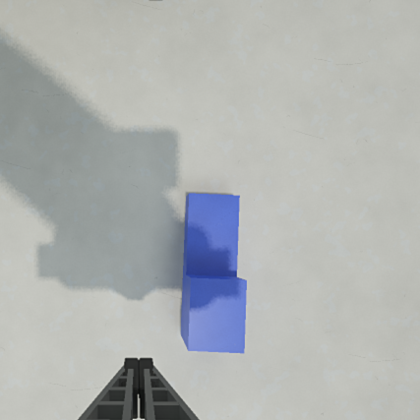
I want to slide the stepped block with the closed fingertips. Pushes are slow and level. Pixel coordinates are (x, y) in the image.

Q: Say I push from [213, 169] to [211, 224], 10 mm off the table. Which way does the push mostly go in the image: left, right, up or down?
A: down

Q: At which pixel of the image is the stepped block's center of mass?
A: [210, 282]

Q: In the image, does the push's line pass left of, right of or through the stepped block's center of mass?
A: Through it

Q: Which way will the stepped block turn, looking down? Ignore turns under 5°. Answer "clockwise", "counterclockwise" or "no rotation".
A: no rotation
